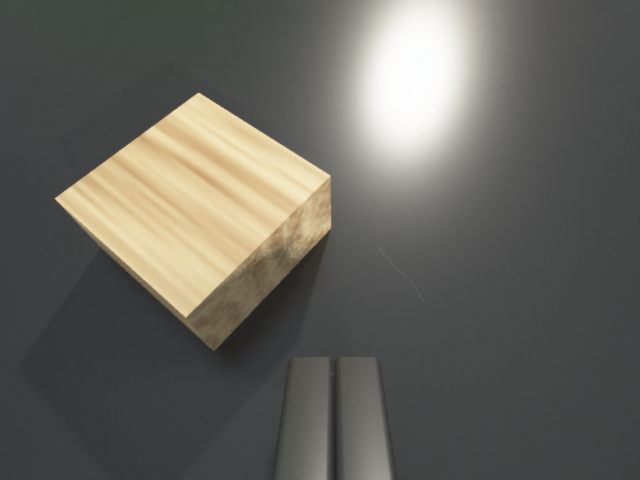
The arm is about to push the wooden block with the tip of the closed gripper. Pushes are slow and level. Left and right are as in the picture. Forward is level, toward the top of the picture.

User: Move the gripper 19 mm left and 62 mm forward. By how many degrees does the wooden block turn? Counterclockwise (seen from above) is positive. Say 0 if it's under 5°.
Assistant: 31

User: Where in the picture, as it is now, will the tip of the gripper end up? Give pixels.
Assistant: [270, 180]

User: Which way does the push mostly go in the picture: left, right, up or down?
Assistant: up

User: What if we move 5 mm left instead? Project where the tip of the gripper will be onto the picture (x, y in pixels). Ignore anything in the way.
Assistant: [313, 376]
